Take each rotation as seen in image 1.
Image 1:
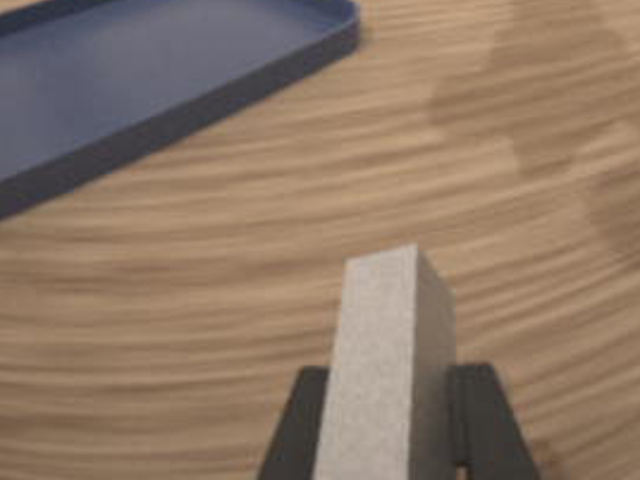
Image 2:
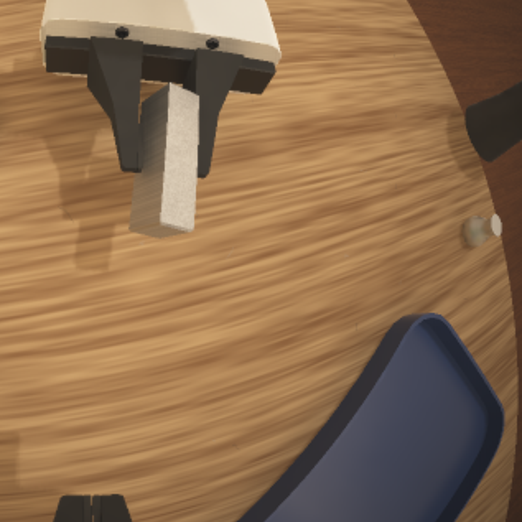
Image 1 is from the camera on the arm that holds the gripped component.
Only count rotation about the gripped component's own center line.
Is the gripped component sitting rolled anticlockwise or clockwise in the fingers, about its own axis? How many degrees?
23.9° anticlockwise
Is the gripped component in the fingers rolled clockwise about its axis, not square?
No
